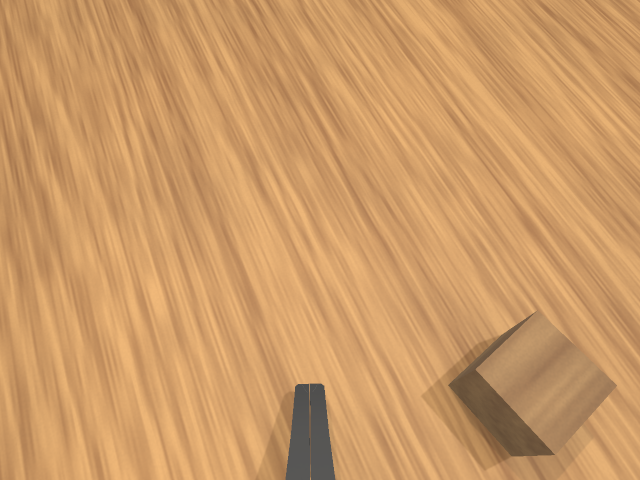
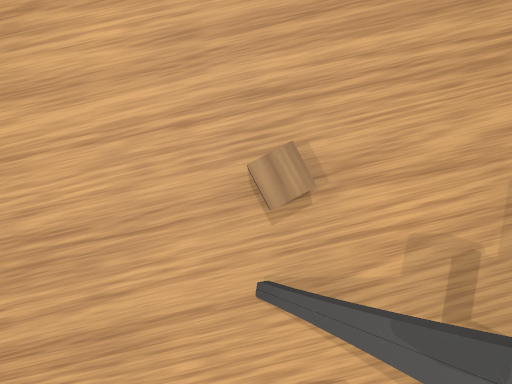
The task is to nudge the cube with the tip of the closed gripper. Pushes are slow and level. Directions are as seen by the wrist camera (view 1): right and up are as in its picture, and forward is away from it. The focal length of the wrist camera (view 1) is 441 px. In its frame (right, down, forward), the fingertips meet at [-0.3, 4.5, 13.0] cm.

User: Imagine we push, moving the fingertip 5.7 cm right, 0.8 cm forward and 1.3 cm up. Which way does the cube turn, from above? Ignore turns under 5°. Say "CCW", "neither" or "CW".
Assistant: CW

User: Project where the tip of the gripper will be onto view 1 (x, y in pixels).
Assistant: [492, 342]
